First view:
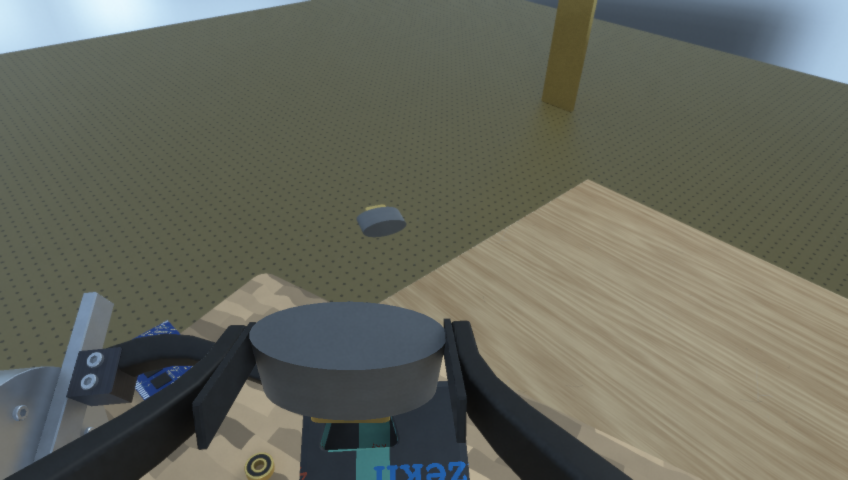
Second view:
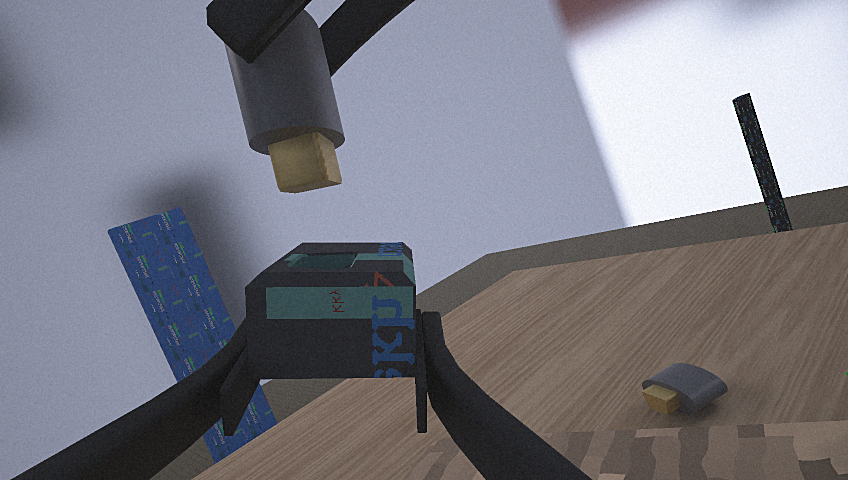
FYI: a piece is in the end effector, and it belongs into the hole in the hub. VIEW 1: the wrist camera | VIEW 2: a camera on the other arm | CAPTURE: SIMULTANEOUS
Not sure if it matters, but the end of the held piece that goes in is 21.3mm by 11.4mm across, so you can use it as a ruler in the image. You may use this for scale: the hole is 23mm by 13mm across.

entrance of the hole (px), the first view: (359, 425)
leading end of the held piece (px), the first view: (351, 404)
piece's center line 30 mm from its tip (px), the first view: (350, 344)
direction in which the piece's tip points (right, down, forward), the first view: [-0.08, 0.69, 0.72]
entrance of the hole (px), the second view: (324, 259)
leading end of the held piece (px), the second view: (311, 187)
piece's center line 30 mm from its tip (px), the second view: (279, 52)
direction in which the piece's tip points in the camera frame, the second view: [0.22, 0.97, 0.06]
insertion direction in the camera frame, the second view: [0.00, 0.99, 0.13]
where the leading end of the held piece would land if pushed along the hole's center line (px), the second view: (313, 260)
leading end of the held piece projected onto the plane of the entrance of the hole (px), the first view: (356, 417)

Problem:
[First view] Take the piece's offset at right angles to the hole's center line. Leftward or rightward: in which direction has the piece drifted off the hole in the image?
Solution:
Leftward

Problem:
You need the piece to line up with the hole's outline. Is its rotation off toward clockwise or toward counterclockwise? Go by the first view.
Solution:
It's off toward clockwise.

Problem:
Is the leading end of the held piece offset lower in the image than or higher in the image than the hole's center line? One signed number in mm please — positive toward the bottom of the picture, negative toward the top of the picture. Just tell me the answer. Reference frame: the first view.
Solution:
-2

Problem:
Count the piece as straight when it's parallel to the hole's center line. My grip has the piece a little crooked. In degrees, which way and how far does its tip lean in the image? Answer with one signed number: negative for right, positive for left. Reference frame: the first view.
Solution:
3°

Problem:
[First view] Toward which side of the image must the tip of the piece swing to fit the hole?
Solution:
Right

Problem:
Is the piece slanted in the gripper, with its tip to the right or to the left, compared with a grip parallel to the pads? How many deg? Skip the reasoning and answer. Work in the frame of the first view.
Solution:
left, 4°

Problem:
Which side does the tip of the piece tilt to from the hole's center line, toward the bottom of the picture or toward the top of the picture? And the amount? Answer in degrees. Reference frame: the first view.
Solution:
down, 13°

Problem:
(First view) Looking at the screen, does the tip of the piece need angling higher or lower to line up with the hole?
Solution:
Higher
